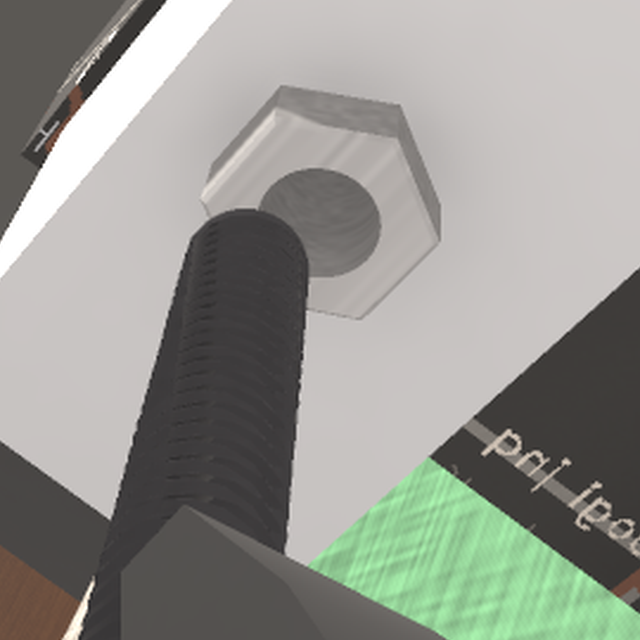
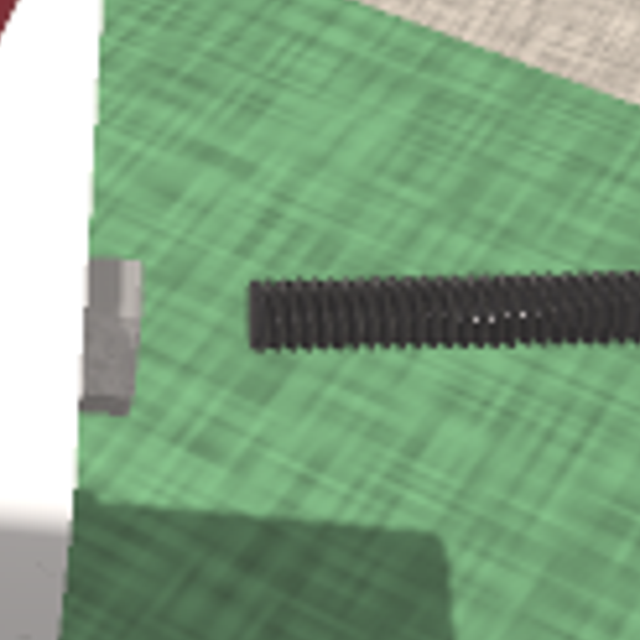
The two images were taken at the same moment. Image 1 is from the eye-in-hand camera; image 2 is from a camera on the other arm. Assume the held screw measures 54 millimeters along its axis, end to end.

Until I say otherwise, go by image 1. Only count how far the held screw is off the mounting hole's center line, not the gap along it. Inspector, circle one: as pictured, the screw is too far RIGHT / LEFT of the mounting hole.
Left

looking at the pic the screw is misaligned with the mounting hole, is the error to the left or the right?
to the left

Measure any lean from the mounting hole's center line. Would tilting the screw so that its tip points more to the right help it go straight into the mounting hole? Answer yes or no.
yes

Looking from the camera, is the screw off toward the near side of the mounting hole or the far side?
Near side

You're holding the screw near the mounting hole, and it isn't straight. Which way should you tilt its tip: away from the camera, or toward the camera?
toward

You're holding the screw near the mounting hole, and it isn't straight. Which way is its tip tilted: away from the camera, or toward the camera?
away

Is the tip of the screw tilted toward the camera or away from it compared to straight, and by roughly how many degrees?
Away from the camera, 7°
